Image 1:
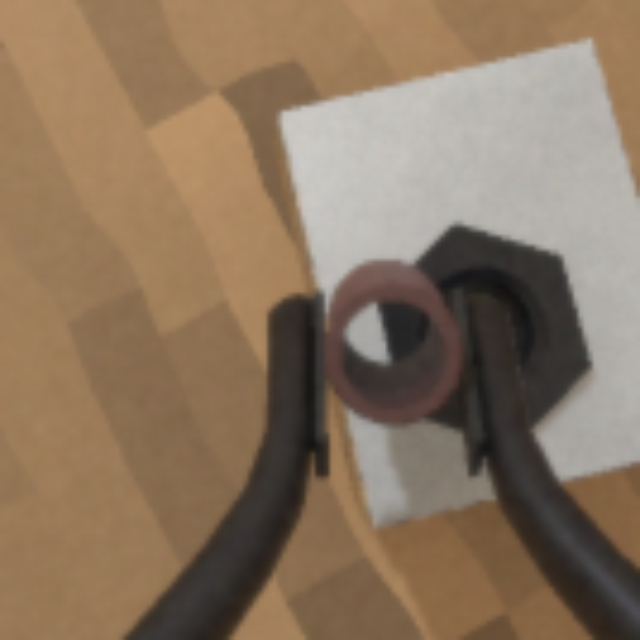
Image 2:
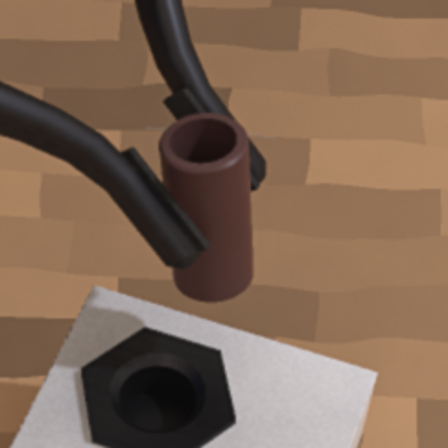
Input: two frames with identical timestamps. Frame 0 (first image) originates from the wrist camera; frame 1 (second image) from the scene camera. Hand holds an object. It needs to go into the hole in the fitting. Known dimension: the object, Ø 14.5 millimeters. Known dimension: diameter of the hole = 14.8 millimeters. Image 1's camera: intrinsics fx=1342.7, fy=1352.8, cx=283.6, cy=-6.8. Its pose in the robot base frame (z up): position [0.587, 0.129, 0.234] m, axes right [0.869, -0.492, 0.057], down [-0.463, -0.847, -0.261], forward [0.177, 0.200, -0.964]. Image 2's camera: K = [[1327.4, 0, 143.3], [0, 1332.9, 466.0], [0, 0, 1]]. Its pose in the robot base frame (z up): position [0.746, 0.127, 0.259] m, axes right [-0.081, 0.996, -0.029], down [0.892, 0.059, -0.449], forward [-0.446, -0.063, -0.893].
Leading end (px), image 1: [386, 317]
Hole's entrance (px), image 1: [483, 333]
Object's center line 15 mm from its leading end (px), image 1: [389, 334]
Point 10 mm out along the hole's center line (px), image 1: [492, 333]
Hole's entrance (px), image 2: [157, 392]
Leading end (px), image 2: [213, 272]
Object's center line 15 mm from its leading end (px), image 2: [208, 209]
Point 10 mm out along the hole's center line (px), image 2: [158, 361]
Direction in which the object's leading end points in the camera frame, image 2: [0.10, 0.60, 0.80]
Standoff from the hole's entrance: 21 mm
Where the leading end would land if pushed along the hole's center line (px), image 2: [208, 344]
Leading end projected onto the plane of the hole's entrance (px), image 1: [378, 319]

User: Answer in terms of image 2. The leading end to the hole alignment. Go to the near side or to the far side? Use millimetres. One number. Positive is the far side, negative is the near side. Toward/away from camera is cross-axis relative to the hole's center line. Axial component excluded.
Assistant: -12

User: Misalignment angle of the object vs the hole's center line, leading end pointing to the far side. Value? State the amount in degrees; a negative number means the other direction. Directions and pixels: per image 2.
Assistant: -5

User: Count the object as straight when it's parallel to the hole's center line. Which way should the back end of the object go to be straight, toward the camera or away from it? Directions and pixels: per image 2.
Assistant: Toward the camera, by 5°.

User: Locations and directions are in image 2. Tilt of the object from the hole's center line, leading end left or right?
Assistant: Right

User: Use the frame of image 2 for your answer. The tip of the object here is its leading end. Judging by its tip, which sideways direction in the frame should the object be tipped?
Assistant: Left
